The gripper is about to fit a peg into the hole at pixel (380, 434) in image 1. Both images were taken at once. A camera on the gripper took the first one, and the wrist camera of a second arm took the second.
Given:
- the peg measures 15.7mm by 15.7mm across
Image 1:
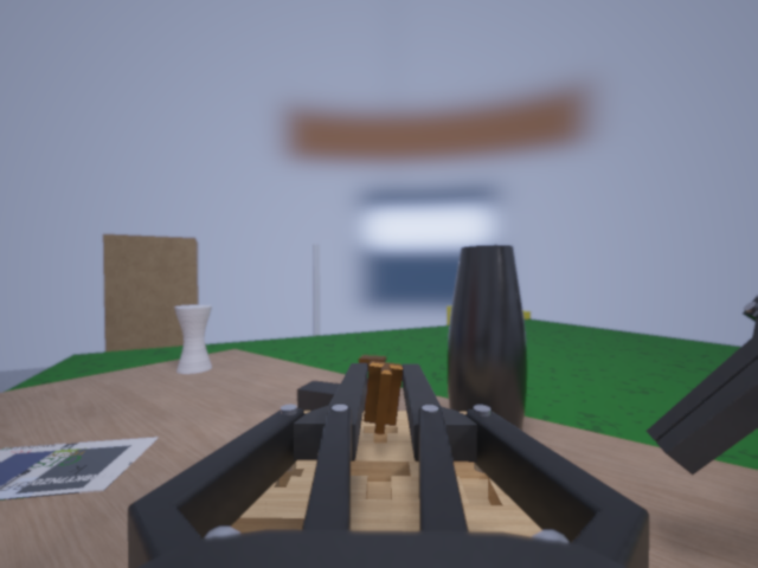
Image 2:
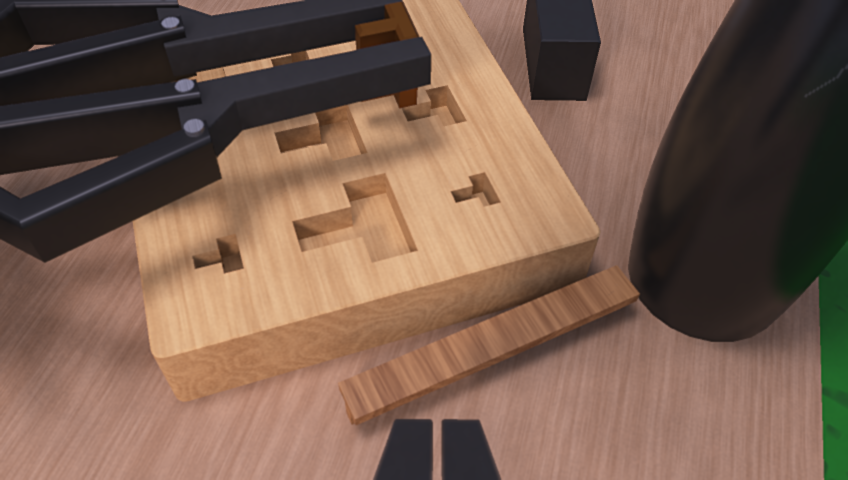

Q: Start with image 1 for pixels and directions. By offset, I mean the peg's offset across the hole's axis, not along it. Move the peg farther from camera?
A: Yes
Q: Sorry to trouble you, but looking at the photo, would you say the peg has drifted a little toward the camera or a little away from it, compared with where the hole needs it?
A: toward
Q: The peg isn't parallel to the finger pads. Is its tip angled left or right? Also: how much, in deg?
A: left, 7°
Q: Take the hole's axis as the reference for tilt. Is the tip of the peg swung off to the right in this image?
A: No.
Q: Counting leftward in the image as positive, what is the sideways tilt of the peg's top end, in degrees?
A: -7°
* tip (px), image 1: [379, 427]
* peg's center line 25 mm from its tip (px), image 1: [385, 374]
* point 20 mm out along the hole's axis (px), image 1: [380, 394]
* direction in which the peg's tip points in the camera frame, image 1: [-0.11, 0.99, 0.02]
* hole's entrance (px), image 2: [430, 108]
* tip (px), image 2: [384, 93]
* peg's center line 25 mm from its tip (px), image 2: [384, 32]
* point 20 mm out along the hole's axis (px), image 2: [432, 58]
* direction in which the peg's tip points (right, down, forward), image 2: [-0.05, 0.52, 0.85]
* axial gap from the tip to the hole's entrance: 10 mm
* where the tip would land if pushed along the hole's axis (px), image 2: [384, 118]
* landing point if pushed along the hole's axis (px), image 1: [379, 449]
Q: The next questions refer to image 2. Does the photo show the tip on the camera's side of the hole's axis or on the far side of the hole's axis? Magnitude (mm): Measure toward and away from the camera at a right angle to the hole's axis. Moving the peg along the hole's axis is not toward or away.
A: camera's side, 5 mm
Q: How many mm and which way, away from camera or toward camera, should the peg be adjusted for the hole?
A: 5 mm away from the camera.
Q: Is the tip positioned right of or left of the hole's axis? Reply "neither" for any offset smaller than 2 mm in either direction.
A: left
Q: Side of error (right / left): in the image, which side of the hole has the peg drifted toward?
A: Left
